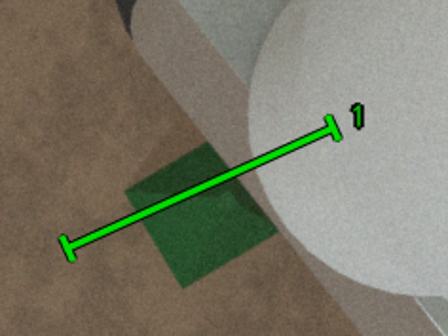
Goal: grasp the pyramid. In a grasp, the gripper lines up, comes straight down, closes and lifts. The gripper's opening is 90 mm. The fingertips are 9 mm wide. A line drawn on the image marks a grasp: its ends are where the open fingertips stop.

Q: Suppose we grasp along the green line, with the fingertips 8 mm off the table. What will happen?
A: It's held firmly, and lifts cleanly.
